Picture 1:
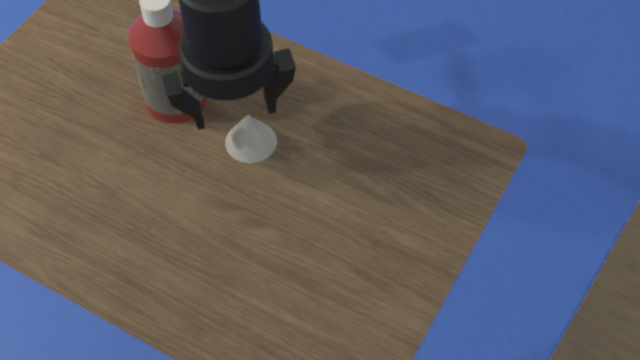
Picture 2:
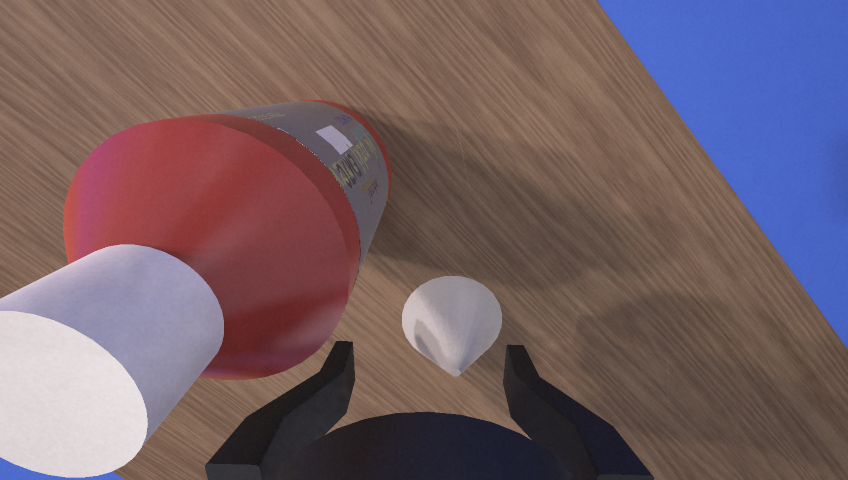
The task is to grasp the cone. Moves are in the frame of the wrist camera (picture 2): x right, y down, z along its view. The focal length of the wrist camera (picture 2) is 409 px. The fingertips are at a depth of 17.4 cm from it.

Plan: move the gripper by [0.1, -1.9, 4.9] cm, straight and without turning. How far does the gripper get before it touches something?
About 3.4 cm
